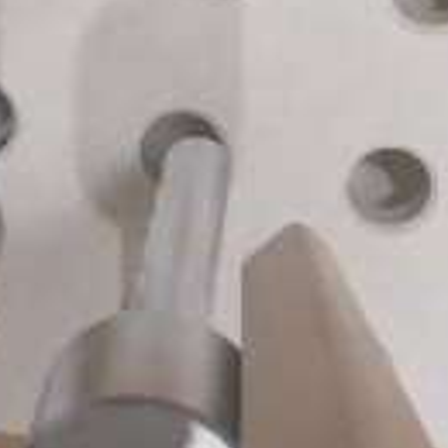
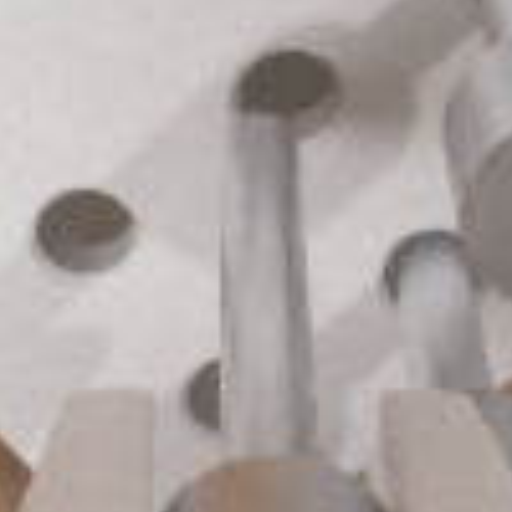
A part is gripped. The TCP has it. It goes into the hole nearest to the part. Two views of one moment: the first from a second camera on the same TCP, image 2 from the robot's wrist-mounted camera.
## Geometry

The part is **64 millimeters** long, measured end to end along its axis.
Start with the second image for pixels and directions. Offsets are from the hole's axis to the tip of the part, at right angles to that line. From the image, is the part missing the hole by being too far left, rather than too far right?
Yes
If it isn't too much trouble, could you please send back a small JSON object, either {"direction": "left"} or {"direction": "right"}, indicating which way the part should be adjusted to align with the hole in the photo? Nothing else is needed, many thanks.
{"direction": "right"}
